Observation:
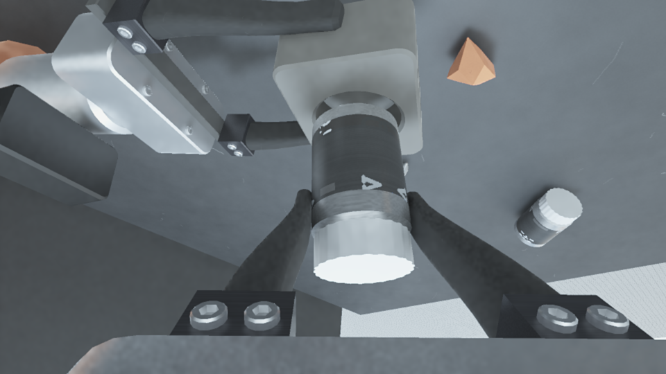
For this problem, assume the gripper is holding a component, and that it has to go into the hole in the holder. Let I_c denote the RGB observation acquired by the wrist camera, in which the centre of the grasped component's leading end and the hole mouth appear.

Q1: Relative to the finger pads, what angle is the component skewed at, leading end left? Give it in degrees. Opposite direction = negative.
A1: 2
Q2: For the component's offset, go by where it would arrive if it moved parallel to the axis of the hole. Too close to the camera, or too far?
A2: Too close.
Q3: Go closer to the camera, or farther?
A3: Farther.
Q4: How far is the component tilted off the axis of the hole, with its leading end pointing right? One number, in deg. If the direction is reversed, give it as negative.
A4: -5
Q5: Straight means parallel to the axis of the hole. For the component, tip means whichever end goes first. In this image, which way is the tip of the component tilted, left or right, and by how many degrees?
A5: Left, 5 degrees
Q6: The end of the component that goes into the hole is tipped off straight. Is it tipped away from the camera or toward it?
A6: away
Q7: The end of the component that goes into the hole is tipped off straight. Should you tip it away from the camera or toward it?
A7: toward
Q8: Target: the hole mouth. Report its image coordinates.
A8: (358, 122)
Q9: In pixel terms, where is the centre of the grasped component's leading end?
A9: (354, 128)
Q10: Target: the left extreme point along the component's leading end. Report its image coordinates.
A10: (316, 130)
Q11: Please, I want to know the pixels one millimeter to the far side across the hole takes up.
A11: 1.3
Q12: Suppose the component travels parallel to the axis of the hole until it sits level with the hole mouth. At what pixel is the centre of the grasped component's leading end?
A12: (355, 116)
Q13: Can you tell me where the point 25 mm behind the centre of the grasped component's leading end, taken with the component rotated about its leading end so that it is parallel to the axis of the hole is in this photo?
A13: (351, 181)
